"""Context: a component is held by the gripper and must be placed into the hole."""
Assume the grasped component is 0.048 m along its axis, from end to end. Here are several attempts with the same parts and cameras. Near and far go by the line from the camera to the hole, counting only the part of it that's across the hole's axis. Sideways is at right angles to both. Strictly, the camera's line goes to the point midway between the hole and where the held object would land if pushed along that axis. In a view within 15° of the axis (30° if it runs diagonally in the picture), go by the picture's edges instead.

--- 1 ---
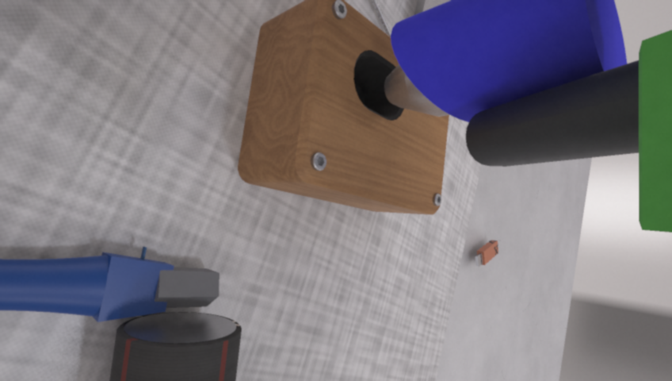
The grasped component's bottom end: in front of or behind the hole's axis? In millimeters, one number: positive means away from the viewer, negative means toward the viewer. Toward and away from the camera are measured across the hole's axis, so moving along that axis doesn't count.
-2.5
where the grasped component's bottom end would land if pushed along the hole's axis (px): (378, 96)

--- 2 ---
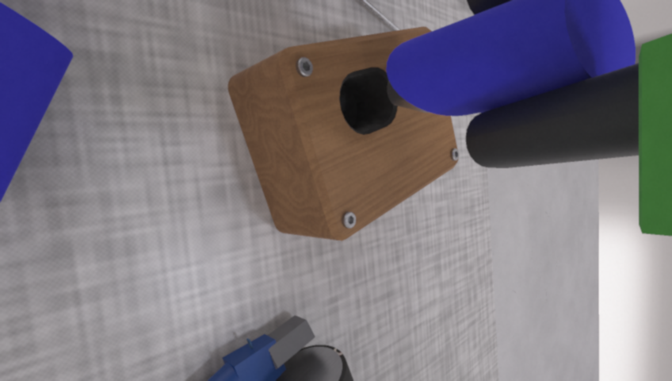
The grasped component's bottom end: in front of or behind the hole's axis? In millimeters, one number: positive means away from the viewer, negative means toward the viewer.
6.1
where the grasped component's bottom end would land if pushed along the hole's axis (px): (383, 96)

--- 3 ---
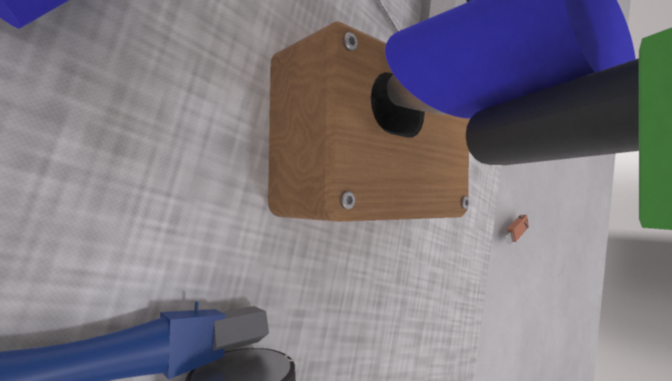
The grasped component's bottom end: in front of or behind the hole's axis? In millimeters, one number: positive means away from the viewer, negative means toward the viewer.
-1.3
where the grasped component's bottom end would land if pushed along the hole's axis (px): (394, 93)

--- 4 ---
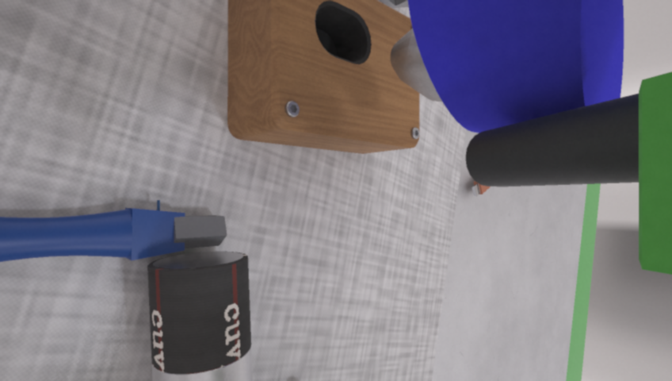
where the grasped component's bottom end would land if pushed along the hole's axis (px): (349, 79)
